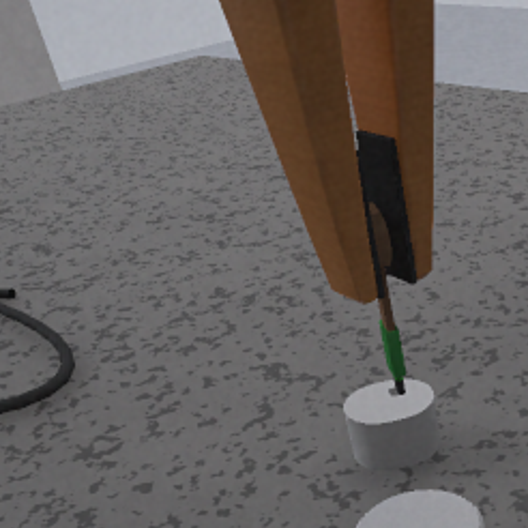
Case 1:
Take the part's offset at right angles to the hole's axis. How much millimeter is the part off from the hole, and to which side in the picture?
2.1 mm to the right

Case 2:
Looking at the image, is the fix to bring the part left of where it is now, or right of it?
The fix is to bring it left.

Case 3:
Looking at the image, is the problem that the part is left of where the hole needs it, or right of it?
It's right of it.

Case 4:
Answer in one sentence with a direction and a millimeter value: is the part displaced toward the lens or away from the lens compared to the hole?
It is displaced 19.9 mm toward the lens.

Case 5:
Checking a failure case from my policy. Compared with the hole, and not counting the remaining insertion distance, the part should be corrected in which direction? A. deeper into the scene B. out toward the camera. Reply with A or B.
A

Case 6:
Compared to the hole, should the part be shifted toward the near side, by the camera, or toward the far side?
Toward the far side, 19.9 mm.
